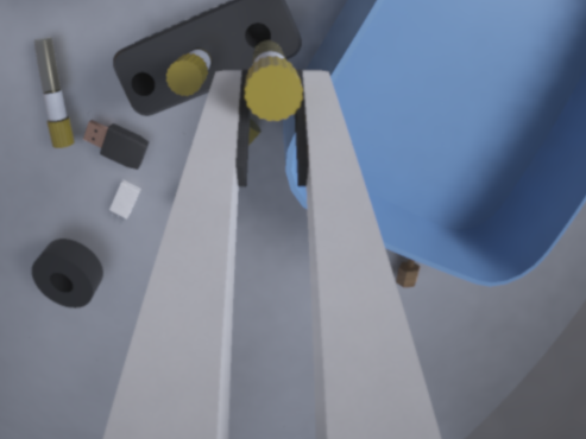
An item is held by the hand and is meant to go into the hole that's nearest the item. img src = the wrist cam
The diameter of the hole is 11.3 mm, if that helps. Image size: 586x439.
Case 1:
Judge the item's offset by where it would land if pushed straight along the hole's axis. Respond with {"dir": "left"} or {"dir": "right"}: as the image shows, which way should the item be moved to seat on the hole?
{"dir": "left"}
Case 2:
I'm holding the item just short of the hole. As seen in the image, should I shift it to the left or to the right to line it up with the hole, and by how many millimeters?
To the left, 5 mm
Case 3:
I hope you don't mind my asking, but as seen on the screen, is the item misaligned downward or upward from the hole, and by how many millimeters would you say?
Downward, 3 mm
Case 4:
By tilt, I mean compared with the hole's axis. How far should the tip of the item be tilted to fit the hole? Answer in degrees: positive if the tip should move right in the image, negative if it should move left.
+2°
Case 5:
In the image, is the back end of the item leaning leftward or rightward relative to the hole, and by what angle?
Rightward, 2°
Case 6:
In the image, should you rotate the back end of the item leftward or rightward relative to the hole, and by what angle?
Leftward, 2°
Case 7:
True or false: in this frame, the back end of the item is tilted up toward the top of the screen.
True
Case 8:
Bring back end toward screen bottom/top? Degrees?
Toward screen bottom, 2°
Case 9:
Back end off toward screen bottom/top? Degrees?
Toward screen top, 2°
